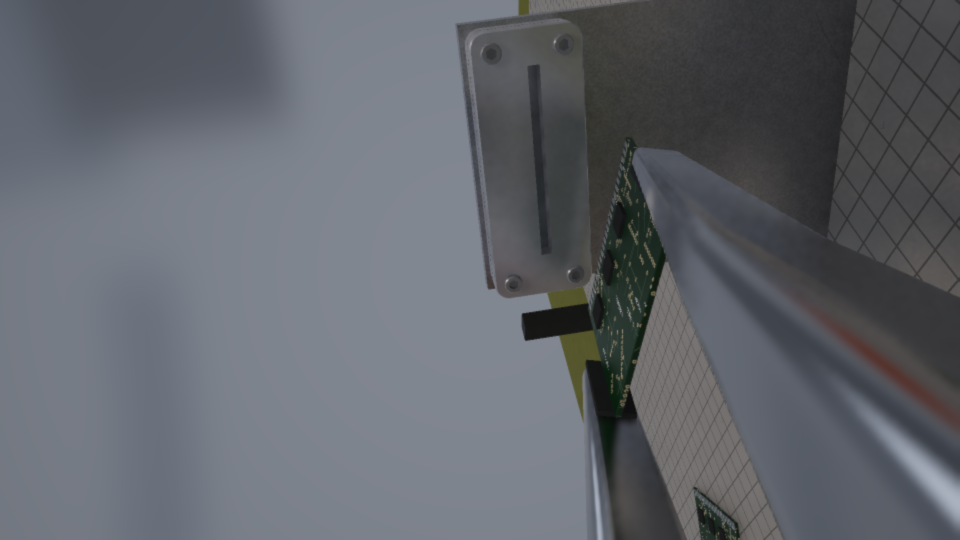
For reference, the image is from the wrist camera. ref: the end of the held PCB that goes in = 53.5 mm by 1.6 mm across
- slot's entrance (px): [540, 165]
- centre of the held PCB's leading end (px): [608, 228]
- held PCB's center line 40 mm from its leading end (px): [636, 305]
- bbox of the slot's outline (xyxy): [527, 64, 552, 255]
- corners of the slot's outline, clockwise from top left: [527, 65], [539, 64], [552, 253], [541, 255]
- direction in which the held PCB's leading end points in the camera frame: [0.01, -0.49, 0.87]
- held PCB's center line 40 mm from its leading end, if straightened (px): [660, 291]
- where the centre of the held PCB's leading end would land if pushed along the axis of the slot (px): [597, 215]
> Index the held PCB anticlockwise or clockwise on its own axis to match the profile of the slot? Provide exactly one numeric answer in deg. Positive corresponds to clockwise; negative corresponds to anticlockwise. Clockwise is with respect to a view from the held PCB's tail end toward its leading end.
-12.0
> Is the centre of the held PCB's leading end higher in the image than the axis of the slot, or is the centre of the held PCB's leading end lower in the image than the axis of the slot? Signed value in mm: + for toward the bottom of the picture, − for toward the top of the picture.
16
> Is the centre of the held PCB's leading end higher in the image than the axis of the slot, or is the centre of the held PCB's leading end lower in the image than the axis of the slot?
lower
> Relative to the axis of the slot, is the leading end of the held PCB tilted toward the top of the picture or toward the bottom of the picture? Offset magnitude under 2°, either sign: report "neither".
up
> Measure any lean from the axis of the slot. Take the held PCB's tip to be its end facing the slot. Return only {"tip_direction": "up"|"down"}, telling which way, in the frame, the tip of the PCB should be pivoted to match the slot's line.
{"tip_direction": "down"}
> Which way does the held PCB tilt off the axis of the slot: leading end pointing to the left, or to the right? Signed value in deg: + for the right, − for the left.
7.3
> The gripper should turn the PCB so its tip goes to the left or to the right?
So the tip goes to the left.
